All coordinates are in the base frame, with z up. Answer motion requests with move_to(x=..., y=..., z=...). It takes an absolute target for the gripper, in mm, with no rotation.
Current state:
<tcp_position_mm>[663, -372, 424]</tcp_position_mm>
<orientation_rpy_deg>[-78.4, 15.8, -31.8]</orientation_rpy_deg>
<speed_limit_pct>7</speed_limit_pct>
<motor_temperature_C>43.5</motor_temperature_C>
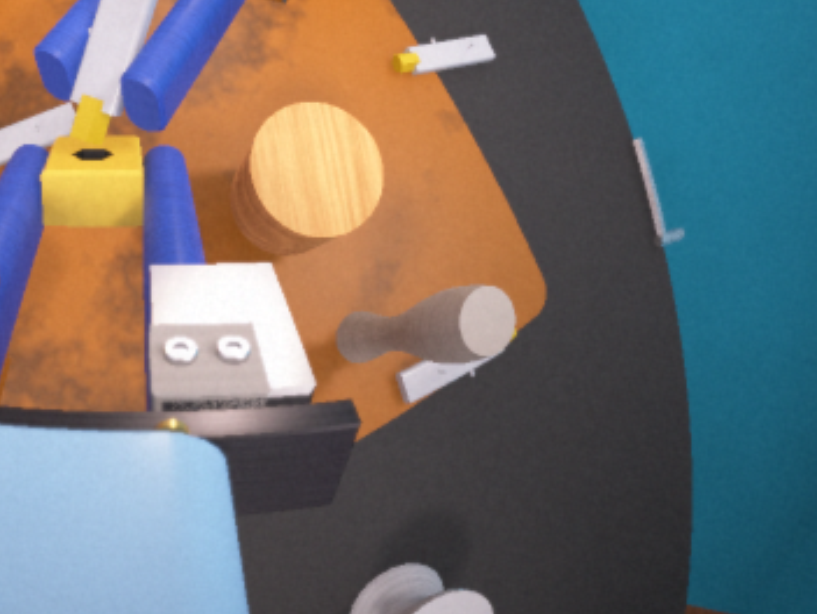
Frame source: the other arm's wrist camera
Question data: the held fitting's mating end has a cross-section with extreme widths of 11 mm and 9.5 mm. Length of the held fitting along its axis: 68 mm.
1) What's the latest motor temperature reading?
43.5 C
